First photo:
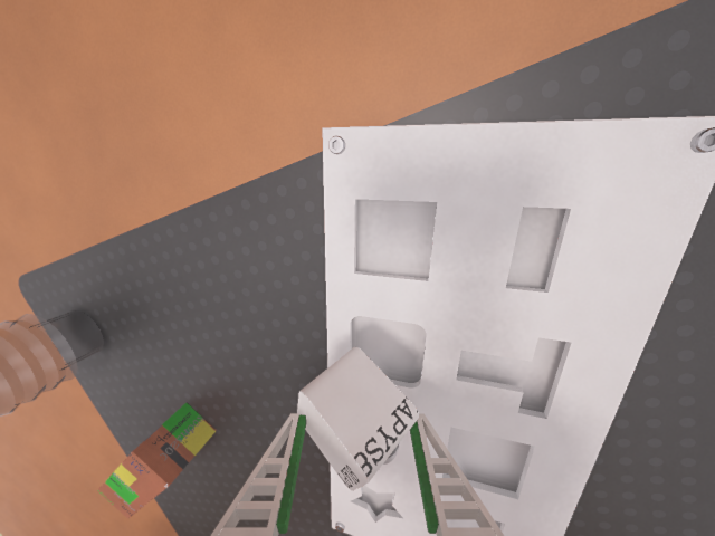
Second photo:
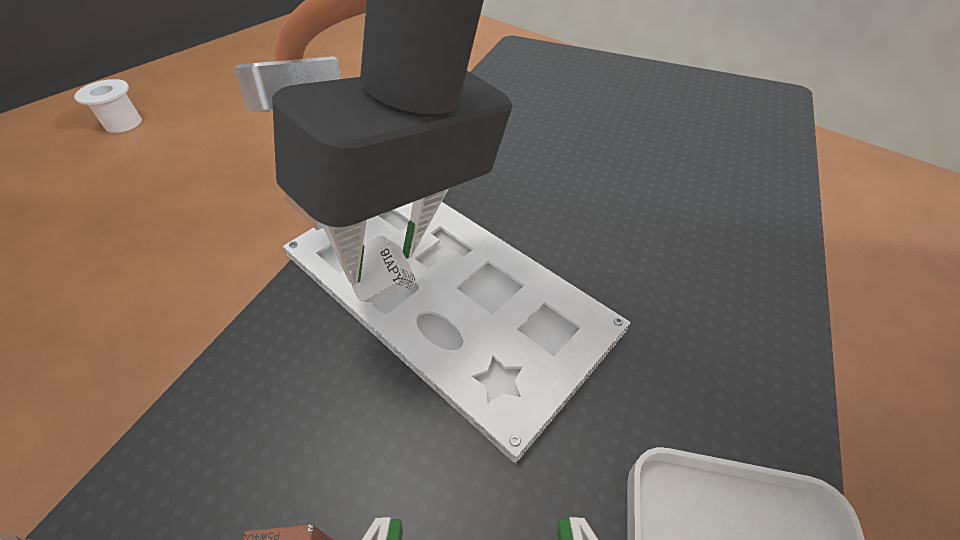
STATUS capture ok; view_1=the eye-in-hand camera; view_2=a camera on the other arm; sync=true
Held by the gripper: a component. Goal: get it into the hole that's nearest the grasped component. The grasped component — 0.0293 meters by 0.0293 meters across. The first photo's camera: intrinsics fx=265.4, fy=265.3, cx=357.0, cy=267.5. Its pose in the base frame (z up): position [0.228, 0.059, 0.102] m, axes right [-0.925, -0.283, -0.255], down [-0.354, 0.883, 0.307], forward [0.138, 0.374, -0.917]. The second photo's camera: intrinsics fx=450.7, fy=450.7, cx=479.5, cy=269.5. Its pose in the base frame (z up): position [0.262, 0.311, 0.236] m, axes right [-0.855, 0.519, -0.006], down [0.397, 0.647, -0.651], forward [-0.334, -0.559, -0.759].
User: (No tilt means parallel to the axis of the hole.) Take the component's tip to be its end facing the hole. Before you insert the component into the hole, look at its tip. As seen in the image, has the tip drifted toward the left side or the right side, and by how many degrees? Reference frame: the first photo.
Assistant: The right side, 27 degrees

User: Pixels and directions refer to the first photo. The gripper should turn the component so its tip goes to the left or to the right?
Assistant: So the tip goes to the left.
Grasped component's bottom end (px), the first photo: (375, 392)
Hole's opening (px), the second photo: (388, 288)
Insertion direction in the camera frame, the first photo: [0.25, -0.31, 0.92]
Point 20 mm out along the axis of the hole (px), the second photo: (383, 267)
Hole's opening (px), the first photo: (385, 352)

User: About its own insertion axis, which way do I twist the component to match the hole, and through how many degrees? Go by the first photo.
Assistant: Counterclockwise, through 23 degrees.
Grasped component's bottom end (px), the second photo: (387, 274)
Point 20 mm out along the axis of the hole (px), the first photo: (376, 387)
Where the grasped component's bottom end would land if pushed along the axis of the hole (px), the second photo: (391, 292)
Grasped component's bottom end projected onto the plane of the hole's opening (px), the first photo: (383, 360)
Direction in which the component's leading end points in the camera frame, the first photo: [0.70, -0.41, 0.58]

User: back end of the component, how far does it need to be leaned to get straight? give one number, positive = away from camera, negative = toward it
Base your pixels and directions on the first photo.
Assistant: -19°

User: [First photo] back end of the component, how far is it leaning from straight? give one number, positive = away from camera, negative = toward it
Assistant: +19°

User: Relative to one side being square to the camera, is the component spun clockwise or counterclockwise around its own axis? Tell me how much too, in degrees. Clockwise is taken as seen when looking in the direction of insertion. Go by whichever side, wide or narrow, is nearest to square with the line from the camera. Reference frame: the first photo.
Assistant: Counterclockwise, 4°

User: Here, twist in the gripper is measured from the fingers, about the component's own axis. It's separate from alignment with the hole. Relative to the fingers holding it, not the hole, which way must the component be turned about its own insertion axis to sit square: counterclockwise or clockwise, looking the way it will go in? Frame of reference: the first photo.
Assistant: Counterclockwise

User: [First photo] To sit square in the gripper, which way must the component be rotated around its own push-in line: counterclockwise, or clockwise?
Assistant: It must be rotated counterclockwise, by 16 degrees.
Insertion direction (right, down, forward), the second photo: [0.01, 0.65, 0.76]
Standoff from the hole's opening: 17.7 mm
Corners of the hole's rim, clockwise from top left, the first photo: (350, 314), (427, 325), (420, 390), (349, 375)
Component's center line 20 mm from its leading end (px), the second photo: (373, 268)

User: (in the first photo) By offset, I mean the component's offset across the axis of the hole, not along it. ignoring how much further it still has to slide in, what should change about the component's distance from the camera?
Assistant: make it closer
